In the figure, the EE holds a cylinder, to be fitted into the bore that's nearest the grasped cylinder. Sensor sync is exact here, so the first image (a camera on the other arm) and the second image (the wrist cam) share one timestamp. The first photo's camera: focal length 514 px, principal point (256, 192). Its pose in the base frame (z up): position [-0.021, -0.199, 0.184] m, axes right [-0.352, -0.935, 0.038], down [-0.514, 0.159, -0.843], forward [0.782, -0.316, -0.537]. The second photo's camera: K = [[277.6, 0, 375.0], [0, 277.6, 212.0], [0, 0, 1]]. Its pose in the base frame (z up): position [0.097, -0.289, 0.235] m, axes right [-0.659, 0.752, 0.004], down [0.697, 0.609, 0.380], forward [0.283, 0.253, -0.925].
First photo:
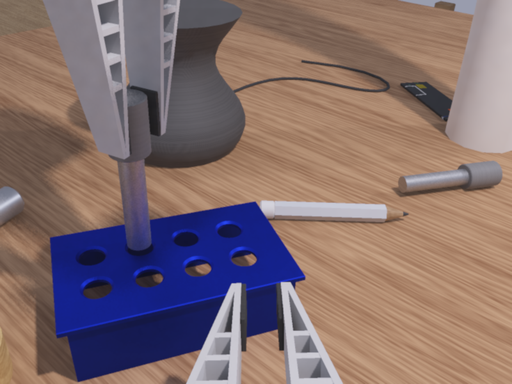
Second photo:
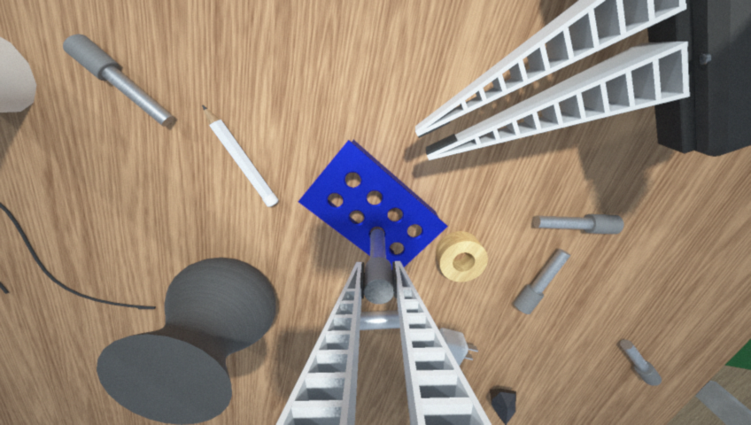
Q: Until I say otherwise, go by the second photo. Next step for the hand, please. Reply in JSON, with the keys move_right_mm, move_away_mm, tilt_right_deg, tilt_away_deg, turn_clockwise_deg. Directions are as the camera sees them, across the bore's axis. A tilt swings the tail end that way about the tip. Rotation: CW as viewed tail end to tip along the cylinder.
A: {"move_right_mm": -0.4, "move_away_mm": 0.1, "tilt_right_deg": 0, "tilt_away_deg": 0, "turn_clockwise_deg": 0}
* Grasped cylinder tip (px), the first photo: (139, 242)
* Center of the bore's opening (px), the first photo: (140, 246)
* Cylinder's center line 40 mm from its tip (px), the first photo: (131, 167)
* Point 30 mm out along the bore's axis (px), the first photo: (134, 192)
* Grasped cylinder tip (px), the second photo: (377, 235)
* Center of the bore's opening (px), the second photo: (377, 234)
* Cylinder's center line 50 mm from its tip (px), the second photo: (378, 270)
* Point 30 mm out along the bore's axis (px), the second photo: (377, 252)
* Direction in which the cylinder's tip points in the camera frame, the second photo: [0.00, -0.38, 0.93]
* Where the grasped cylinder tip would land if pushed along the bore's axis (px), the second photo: (377, 233)
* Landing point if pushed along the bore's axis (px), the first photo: (139, 246)

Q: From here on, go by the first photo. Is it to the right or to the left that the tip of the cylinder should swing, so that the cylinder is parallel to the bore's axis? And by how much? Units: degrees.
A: 0°
